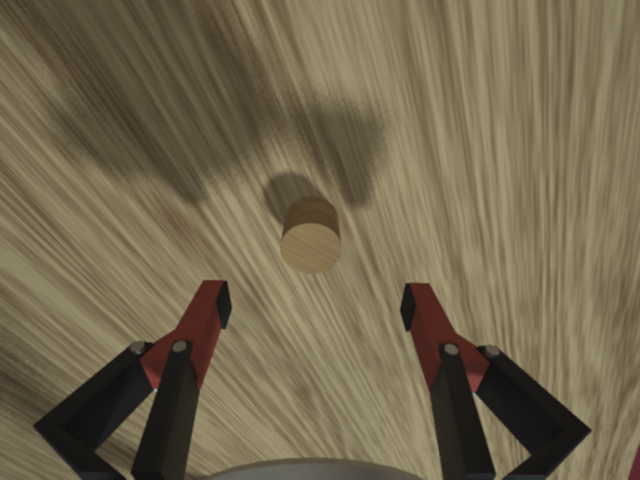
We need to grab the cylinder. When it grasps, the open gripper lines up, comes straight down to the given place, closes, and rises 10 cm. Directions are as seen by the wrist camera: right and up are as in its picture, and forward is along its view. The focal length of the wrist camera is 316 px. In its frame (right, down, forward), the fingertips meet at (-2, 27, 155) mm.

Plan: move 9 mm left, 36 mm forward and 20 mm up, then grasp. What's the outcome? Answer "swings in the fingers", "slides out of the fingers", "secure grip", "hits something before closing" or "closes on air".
secure grip

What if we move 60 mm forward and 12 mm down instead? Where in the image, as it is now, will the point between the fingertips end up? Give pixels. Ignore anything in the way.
(318, 298)

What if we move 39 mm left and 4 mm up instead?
(237, 286)

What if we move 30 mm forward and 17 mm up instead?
(317, 257)

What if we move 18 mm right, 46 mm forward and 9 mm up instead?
(346, 268)

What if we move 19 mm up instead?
(316, 256)

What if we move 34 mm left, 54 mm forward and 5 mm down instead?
(265, 288)

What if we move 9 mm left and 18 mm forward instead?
(300, 290)
